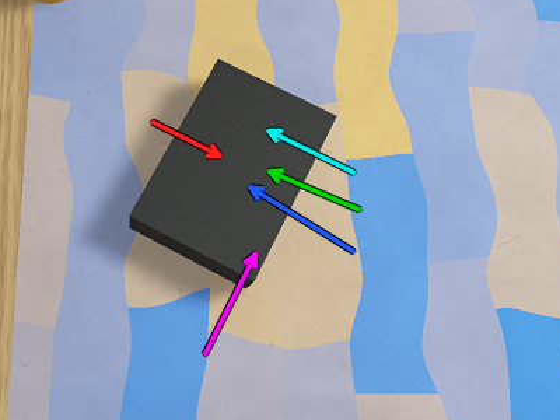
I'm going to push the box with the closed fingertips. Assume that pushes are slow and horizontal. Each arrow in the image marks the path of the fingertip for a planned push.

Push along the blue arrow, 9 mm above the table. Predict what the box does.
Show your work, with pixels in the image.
The push goes from [353, 251] to [250, 187].
In the image, it goes mostly left.
The center of mass is at [231, 172].
The push's line passes through the center of mass.
Pushing left, through the center of mass, slides it with almost no turn.
Answer: It slides along with almost no turn.
